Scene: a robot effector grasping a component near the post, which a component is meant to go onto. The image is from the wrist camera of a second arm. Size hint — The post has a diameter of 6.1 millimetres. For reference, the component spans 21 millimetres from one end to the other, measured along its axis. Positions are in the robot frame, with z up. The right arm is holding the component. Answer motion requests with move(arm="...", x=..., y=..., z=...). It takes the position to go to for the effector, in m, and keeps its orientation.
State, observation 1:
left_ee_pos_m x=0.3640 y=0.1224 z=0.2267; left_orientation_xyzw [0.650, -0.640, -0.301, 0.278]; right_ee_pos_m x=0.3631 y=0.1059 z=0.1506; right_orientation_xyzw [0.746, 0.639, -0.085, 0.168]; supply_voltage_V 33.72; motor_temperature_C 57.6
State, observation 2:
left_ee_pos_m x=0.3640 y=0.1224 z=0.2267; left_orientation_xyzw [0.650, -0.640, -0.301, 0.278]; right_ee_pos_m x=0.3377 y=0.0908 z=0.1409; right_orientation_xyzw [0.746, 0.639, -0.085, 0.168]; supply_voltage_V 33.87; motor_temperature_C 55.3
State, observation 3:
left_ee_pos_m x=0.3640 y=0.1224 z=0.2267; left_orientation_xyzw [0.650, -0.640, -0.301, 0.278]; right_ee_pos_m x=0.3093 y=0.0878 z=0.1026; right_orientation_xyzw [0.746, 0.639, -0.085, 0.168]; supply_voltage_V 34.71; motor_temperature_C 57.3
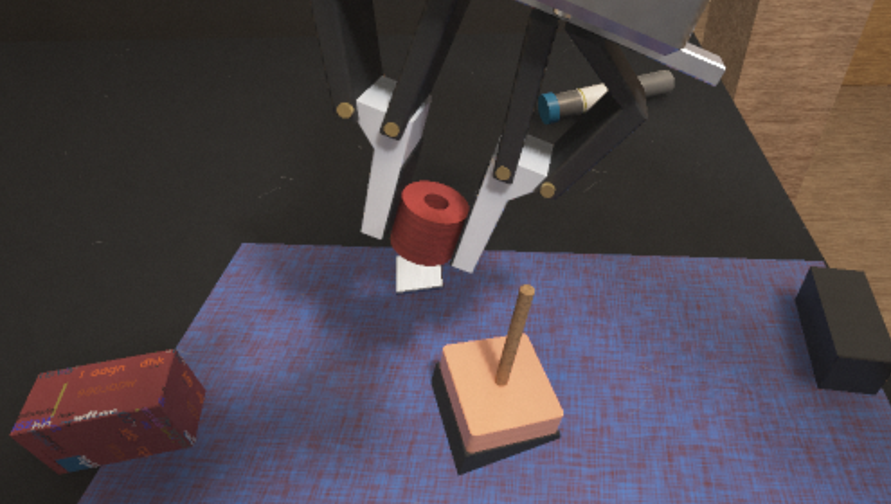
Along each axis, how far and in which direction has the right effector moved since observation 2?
x=-0.0284 y=-0.0030 z=-0.0383
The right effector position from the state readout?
x=0.3093 y=0.0878 z=0.1026
